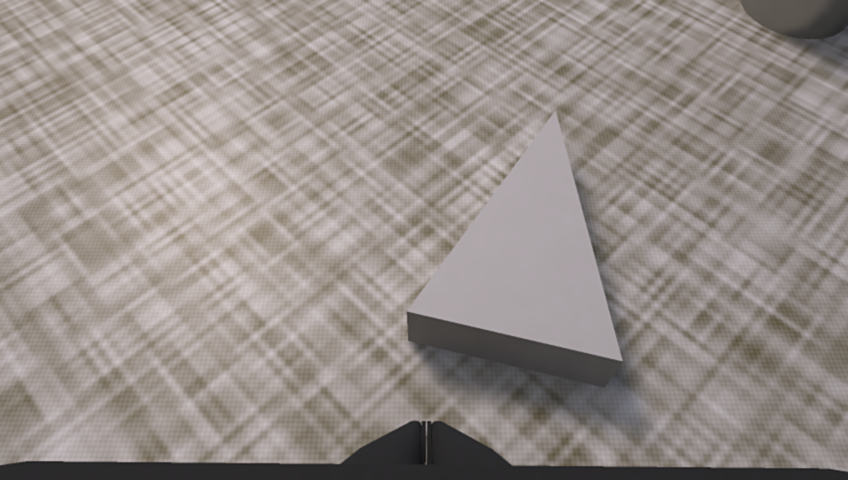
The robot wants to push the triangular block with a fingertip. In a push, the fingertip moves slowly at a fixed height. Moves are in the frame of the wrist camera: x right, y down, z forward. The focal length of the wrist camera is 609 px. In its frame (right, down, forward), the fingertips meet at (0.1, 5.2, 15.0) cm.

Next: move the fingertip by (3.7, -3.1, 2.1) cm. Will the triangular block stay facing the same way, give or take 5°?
No.

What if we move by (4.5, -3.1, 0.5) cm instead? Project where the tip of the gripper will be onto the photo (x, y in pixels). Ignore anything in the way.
(601, 325)

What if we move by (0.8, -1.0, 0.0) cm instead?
(460, 410)
